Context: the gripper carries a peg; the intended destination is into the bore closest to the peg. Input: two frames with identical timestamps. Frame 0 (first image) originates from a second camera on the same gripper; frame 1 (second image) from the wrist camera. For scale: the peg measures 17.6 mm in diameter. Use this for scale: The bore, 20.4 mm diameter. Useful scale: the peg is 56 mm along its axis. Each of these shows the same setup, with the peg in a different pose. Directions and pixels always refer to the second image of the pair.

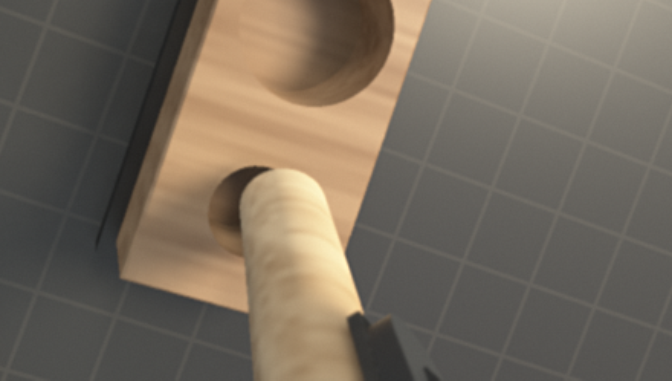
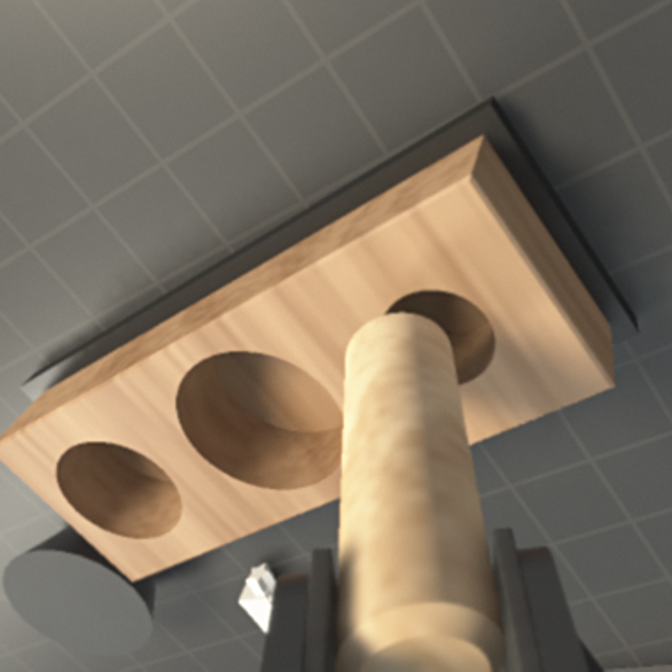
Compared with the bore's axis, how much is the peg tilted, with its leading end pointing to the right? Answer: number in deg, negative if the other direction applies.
-13.8
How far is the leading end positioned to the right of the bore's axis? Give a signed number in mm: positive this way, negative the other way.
-5.6
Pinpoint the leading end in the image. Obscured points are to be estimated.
(399, 351)

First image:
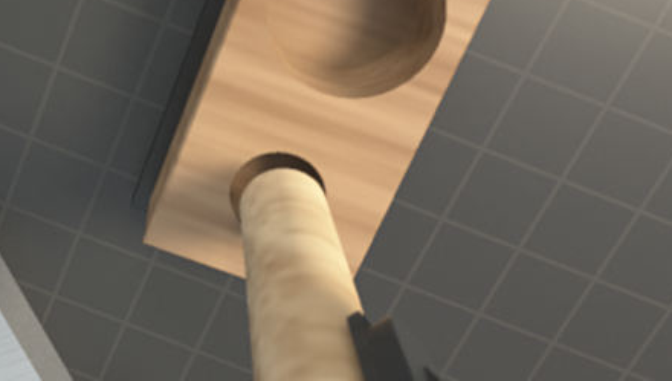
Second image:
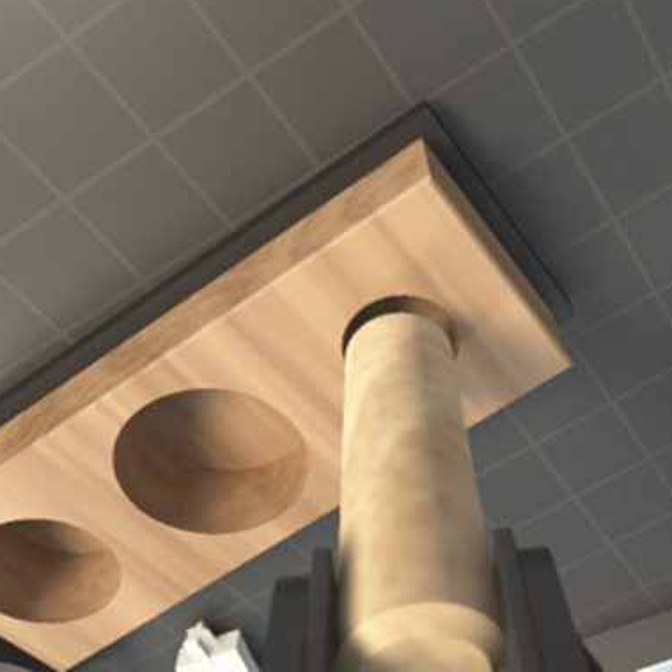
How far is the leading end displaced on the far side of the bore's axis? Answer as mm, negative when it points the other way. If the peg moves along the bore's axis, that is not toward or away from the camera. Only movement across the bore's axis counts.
-0.6
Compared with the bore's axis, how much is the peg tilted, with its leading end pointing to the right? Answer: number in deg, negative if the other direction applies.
0.0
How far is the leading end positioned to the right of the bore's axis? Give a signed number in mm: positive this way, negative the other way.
-0.4
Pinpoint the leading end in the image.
(399, 351)

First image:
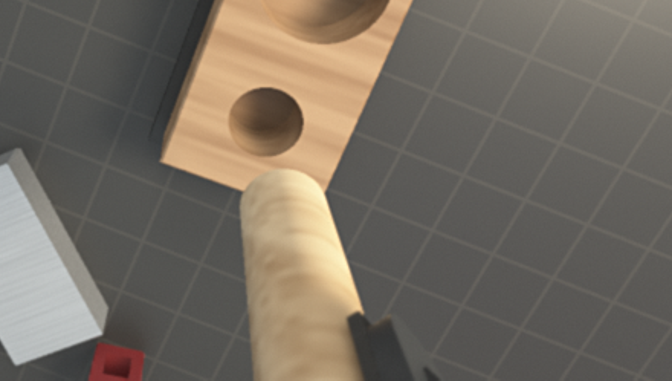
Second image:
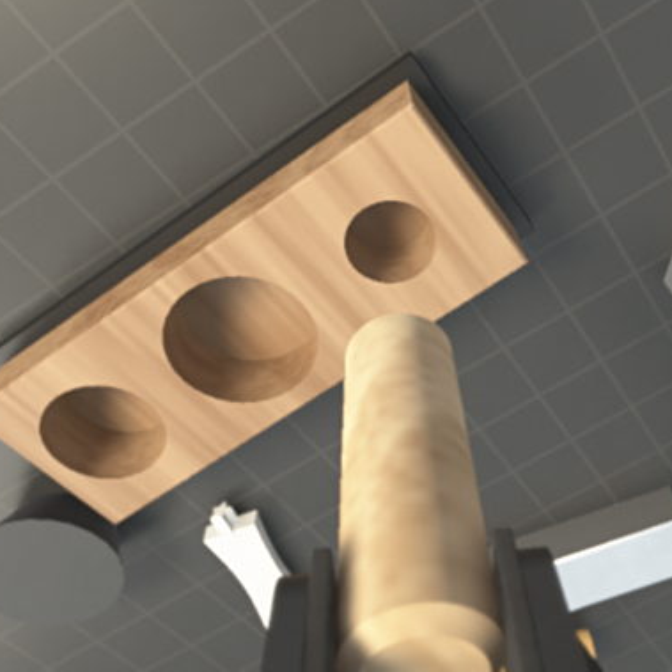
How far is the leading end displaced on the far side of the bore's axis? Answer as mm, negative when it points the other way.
0.0
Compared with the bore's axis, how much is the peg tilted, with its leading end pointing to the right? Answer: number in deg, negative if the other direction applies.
0.0
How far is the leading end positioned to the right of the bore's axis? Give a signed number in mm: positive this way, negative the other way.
0.0
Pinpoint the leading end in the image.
(399, 351)
